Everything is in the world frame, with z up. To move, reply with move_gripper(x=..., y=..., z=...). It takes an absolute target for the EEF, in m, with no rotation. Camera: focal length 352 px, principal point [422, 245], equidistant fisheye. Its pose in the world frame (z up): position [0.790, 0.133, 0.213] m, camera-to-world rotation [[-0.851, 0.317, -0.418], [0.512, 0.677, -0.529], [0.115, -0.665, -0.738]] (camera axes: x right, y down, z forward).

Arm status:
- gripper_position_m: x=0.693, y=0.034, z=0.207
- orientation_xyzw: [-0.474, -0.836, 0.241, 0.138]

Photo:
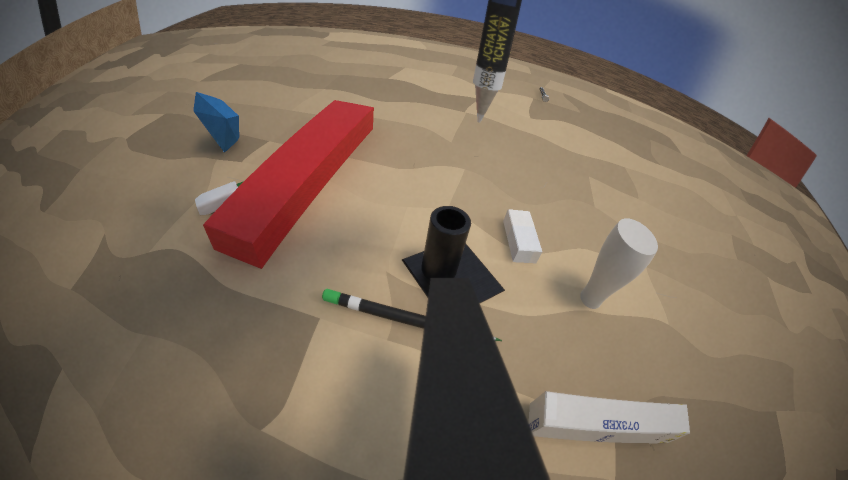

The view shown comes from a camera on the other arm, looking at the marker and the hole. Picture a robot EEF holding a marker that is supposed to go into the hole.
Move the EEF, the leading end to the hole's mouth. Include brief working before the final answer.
Now at x=0.693, y=0.034, z=0.207
Move by x=0.003, y=0.000, z=-0.057
x: 0.693 + 0.003 = 0.696
y: 0.034 + 0.000 = 0.034
z: 0.207 - 0.057 = 0.150
=> move_gripper(x=0.696, y=0.034, z=0.150)
